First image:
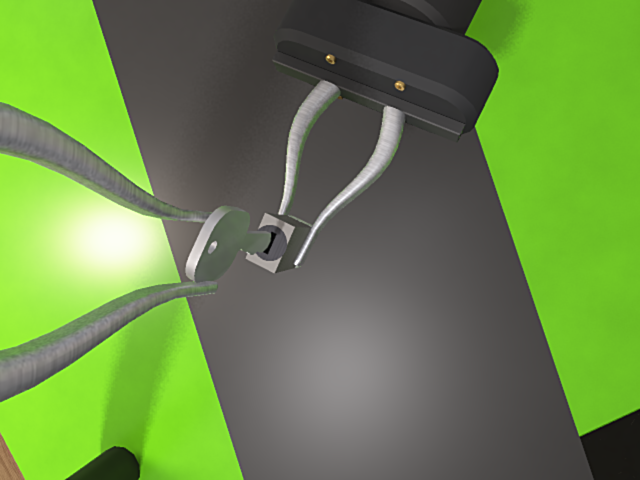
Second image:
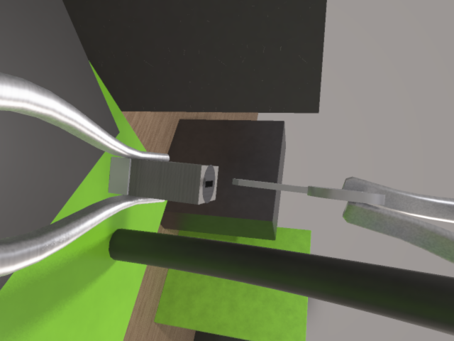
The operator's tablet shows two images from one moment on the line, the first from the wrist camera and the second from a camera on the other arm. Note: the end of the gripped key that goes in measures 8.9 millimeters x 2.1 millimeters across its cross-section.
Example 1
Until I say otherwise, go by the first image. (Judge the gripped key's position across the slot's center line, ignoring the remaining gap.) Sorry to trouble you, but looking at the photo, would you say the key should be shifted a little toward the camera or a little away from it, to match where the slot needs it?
away

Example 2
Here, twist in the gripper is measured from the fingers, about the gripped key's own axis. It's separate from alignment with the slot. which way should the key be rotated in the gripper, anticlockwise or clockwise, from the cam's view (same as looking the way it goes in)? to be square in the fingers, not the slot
anticlockwise

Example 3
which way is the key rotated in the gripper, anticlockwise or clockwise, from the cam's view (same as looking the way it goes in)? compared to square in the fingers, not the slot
clockwise
